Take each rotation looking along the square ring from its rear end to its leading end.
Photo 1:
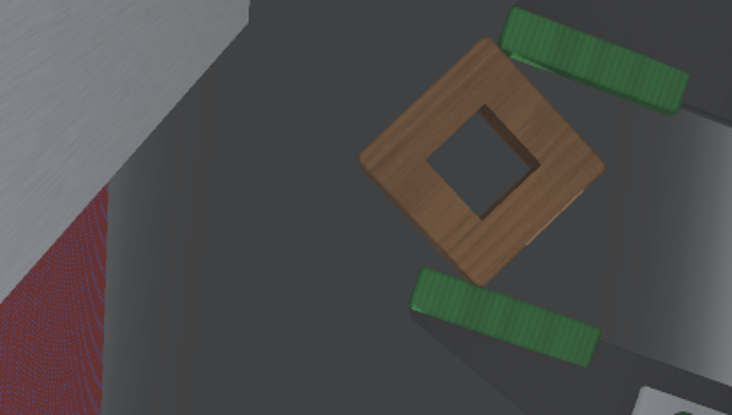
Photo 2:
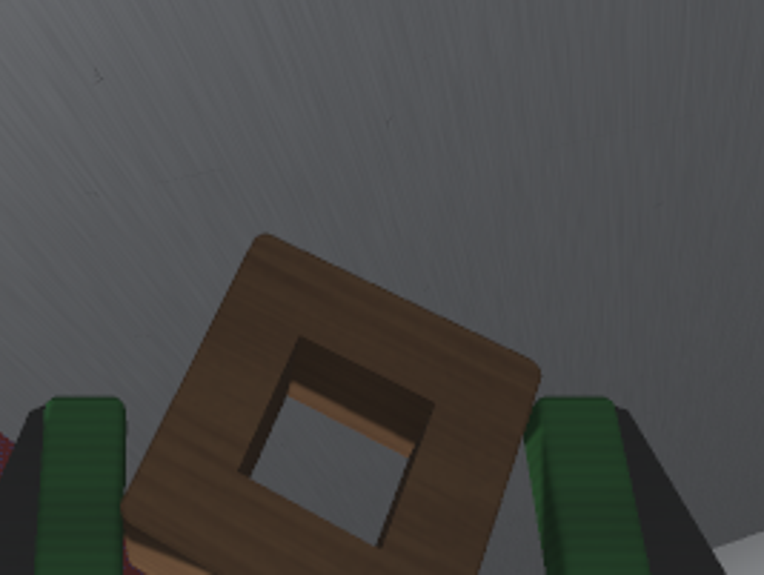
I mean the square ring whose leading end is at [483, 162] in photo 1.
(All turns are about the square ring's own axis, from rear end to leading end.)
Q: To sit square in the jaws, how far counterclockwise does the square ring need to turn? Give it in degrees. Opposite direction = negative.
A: -27

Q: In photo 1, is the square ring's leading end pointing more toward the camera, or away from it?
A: Toward

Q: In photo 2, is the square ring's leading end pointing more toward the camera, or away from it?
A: Toward

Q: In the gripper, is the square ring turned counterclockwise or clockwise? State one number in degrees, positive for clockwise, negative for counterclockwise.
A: -27
